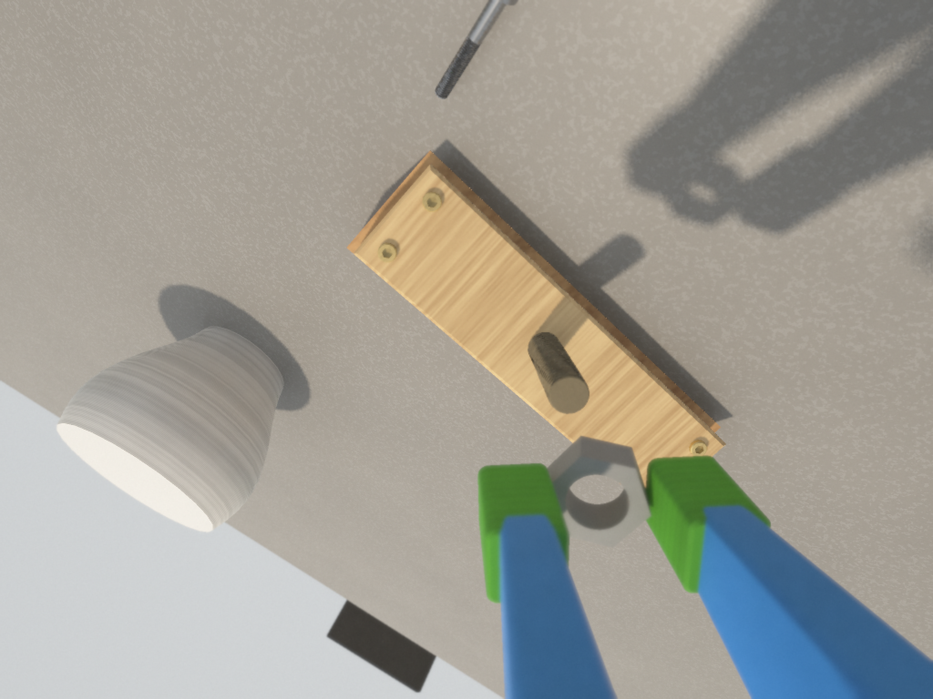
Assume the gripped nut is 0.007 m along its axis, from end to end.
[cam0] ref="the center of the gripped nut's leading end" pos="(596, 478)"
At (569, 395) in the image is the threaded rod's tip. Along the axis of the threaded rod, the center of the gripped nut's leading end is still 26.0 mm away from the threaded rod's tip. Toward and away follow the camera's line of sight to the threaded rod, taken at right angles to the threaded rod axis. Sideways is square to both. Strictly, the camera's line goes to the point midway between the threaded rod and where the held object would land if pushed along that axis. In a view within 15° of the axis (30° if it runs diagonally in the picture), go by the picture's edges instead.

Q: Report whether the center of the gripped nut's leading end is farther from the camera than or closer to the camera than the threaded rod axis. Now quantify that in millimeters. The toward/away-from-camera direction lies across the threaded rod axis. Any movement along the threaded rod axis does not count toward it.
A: 2 mm farther

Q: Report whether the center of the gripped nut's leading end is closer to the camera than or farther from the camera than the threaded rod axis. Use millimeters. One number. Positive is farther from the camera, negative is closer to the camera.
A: +2

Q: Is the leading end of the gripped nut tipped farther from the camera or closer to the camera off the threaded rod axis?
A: Farther

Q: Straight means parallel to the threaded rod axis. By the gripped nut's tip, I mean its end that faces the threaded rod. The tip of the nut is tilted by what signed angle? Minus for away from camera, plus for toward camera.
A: -6°

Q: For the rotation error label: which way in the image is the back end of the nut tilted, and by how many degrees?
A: Left, 11°

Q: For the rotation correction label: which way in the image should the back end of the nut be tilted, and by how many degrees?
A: Right, 11°
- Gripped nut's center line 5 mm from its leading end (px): (596, 496)
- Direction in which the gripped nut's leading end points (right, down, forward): [0.18, -0.29, 0.94]
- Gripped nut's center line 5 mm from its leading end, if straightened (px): (604, 496)
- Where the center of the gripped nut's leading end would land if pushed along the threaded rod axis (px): (562, 408)
